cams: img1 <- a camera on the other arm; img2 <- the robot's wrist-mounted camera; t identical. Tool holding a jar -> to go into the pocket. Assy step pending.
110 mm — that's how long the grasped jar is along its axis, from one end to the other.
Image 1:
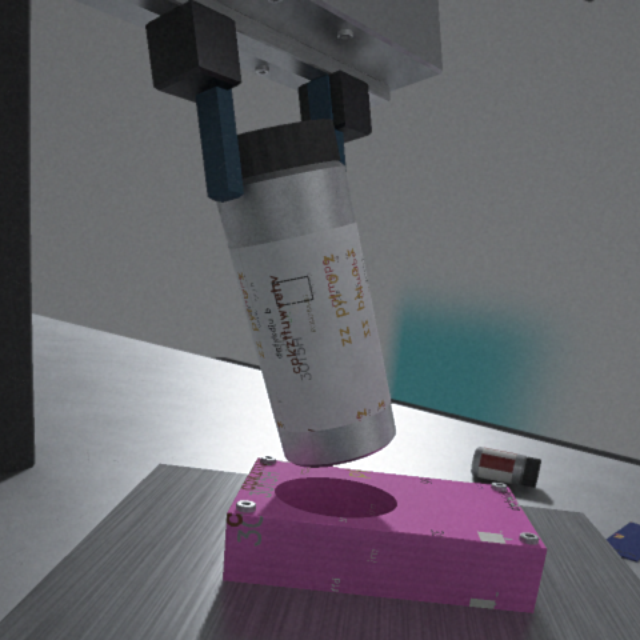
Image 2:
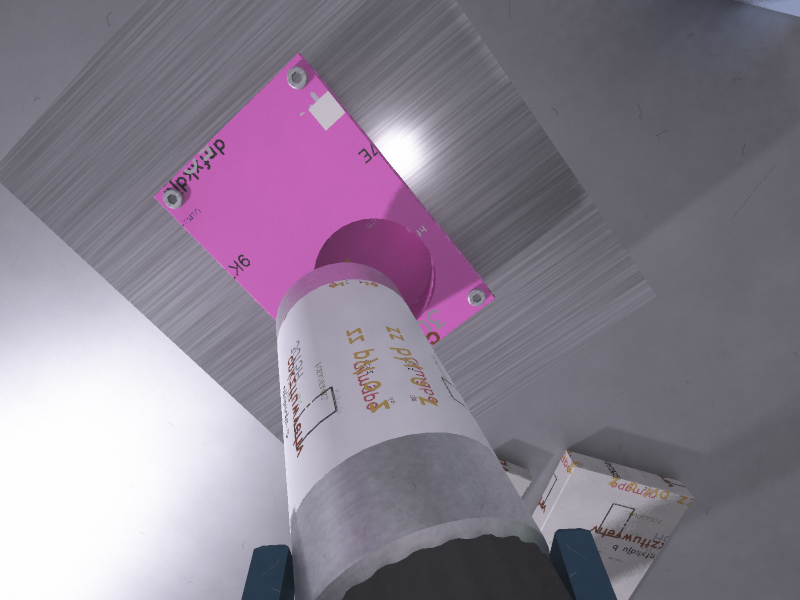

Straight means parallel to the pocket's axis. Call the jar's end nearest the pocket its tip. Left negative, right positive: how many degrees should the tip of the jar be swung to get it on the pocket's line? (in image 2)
18°
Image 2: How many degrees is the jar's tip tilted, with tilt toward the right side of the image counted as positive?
-18°
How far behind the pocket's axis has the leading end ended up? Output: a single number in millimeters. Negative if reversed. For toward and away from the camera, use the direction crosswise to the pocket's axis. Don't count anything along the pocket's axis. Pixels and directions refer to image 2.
12.5
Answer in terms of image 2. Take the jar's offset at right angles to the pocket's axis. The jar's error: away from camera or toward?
Away from the camera.
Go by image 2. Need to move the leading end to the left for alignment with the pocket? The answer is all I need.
no
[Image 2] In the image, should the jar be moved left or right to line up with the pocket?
Right
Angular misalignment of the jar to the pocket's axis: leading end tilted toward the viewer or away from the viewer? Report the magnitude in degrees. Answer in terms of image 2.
7° toward
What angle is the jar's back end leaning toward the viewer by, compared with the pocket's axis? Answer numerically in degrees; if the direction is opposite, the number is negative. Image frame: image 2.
-7
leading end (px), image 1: (341, 446)
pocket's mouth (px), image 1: (336, 496)
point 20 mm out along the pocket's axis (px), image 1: (342, 444)
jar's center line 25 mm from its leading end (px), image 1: (327, 384)
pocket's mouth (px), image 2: (374, 279)
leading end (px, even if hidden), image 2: (341, 318)
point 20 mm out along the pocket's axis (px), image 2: (371, 295)
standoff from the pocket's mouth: 15.4 mm
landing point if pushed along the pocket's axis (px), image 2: (346, 304)
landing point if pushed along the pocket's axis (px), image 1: (337, 484)
